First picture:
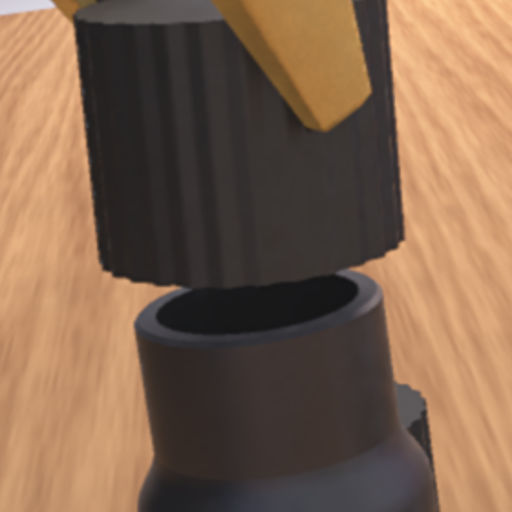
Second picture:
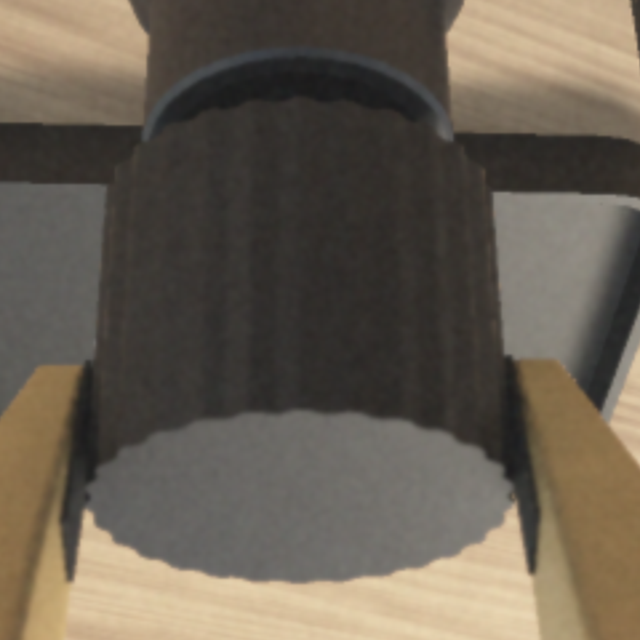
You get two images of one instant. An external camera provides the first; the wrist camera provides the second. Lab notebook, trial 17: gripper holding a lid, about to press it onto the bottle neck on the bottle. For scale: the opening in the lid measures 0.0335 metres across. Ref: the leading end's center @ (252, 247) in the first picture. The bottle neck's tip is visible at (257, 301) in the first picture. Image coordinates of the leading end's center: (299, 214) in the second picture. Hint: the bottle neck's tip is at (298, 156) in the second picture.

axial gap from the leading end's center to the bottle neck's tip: 7.1 mm
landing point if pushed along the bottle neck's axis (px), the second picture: (299, 158)
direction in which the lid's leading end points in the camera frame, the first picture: [0.09, 0.98, 0.20]
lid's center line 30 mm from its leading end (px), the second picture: (300, 490)
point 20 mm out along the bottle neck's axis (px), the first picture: (235, 149)
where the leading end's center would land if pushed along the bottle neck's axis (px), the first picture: (259, 300)
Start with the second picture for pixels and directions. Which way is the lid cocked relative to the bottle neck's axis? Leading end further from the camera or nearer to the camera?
nearer
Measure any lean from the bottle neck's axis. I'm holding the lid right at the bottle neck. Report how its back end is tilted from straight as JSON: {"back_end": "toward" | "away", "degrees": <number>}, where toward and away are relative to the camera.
{"back_end": "away", "degrees": 3}
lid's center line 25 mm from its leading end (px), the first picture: (234, 51)
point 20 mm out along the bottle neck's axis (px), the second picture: (299, 320)
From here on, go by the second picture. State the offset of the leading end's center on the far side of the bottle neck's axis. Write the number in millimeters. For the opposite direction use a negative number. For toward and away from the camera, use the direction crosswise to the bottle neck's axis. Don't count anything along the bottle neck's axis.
0.4
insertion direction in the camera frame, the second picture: [-0.02, -0.82, 0.56]
